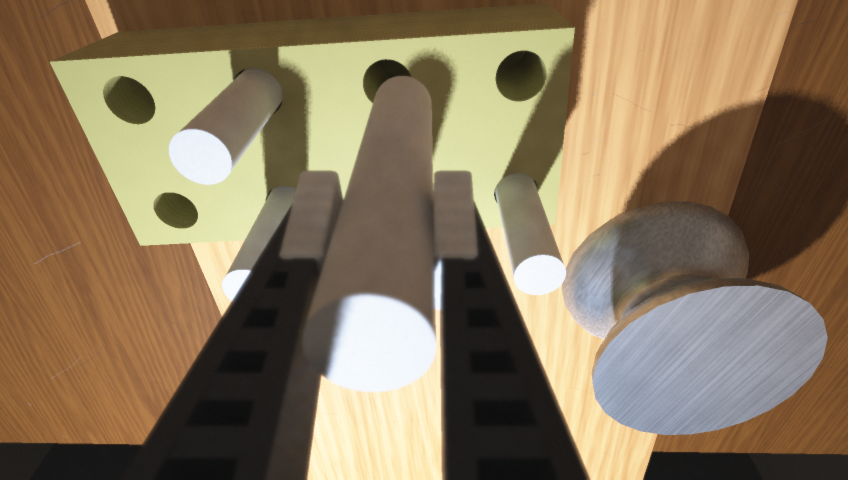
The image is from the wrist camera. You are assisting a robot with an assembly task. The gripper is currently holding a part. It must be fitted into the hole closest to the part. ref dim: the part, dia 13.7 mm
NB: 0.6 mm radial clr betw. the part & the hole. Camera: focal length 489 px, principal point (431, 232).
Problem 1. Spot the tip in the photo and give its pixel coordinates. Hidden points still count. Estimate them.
(403, 103)
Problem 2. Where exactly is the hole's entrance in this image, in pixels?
(388, 84)
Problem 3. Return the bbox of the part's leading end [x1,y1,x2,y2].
[377, 77, 428, 127]
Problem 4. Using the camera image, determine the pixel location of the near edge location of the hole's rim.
(392, 59)
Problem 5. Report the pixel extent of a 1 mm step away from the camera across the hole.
3.3
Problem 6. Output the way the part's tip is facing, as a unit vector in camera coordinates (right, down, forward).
[0.00, -0.54, 0.84]
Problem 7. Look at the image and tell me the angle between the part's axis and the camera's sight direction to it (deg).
18
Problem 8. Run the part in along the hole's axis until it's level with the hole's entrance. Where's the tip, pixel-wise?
(408, 67)
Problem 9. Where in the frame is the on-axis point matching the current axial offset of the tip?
(379, 123)
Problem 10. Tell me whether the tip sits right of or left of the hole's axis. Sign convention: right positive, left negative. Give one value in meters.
+0.0048
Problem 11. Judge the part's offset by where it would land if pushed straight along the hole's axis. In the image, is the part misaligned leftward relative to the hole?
No
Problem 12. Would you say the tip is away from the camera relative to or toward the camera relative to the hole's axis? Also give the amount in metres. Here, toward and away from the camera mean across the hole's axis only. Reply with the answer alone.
0.0063 m toward
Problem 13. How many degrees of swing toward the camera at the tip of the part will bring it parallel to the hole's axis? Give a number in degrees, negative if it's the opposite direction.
+2
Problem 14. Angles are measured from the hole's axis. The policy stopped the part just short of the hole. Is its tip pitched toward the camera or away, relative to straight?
Its tip is pitched away from the camera.
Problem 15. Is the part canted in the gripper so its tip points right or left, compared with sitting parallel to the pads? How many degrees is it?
0°
